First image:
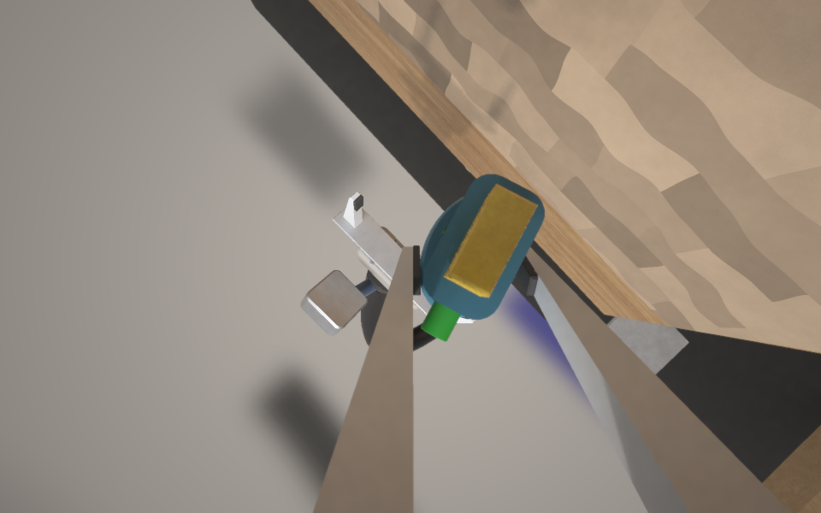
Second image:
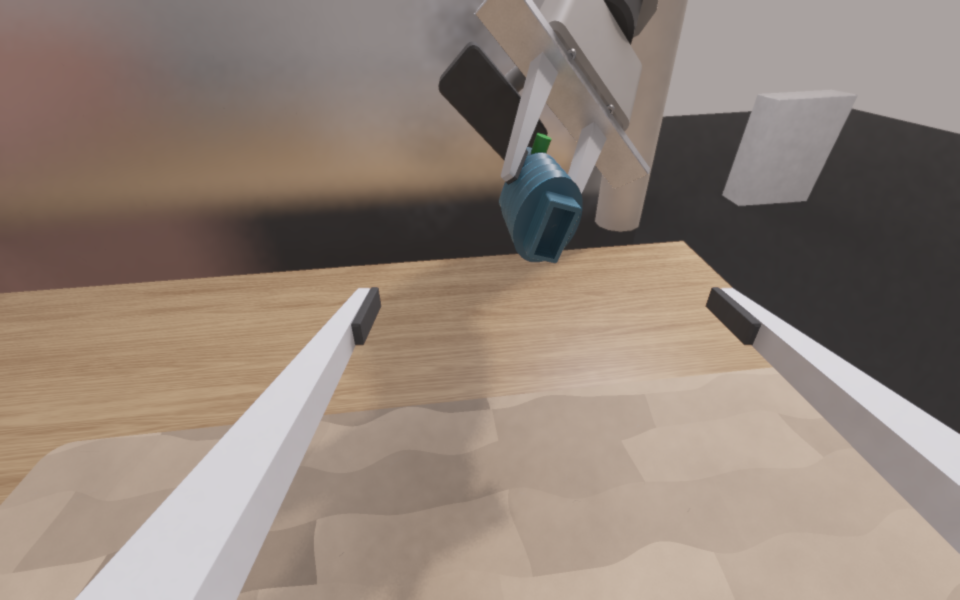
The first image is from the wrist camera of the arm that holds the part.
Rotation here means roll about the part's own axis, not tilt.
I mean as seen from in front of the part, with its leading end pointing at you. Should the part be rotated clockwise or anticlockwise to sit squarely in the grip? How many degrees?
28.6° clockwise
